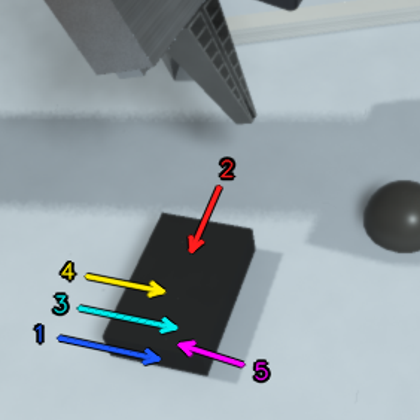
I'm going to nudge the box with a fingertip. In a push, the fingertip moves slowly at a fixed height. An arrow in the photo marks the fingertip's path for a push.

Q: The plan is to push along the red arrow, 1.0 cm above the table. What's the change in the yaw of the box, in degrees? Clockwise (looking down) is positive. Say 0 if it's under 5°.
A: 0
